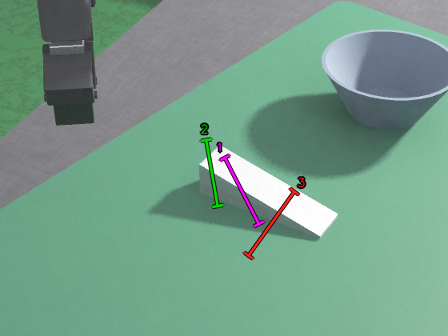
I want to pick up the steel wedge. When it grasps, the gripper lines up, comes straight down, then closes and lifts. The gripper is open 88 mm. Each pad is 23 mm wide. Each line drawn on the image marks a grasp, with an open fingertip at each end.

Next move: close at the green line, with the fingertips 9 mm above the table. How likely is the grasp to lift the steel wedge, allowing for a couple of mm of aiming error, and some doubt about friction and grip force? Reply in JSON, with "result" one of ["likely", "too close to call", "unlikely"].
{"result": "unlikely"}
